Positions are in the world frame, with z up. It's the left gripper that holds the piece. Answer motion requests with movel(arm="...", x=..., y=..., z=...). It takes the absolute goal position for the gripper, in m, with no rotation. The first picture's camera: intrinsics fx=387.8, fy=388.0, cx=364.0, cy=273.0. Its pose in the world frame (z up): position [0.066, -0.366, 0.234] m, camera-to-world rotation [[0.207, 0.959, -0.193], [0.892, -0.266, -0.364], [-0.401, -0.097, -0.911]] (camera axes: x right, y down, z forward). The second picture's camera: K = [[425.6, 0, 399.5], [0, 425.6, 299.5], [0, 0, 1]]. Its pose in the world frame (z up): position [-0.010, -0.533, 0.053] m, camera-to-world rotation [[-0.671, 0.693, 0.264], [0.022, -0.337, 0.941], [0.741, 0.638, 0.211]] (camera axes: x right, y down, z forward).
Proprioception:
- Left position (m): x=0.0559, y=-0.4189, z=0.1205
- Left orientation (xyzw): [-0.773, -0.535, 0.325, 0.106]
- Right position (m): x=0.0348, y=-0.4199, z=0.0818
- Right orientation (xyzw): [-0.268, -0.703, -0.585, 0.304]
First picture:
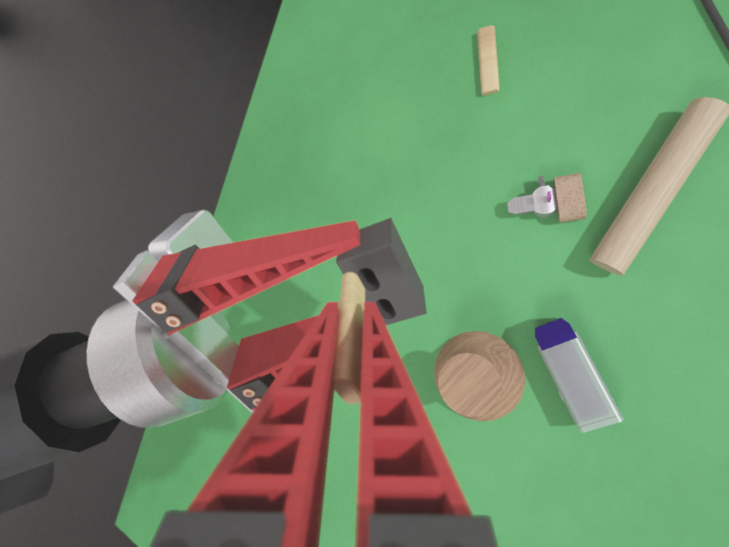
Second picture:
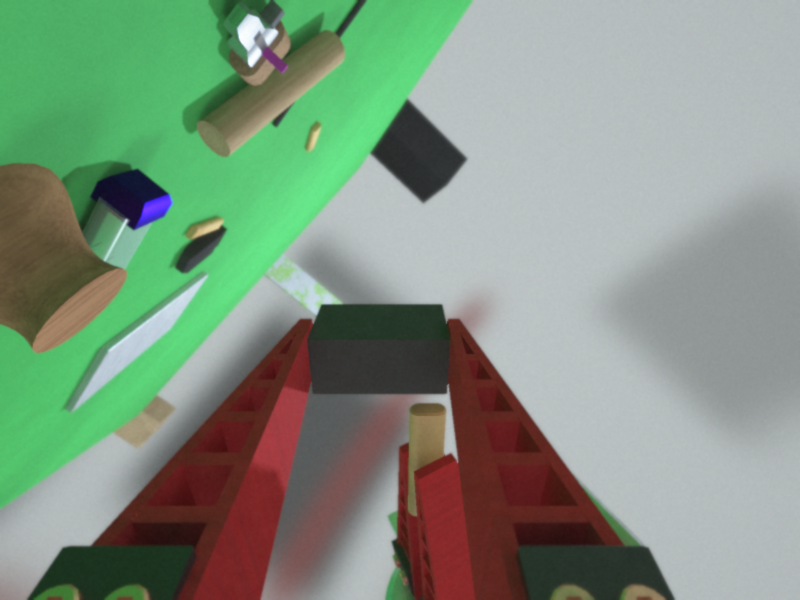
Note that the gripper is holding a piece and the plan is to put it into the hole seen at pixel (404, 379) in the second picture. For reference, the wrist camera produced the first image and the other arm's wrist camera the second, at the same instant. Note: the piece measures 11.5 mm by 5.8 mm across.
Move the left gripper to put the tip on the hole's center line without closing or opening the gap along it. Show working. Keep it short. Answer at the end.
Now at x=0.0559, y=-0.4189, z=0.1205
Move by x=0.0047, y=0.0023, z=-0.0055
x: 0.0559 + 0.0047 = 0.0606
y: -0.4189 + 0.0023 = -0.4166
z: 0.1205 - 0.0055 = 0.1150
Answer: movel(arm="left", x=0.0606, y=-0.4166, z=0.1150)
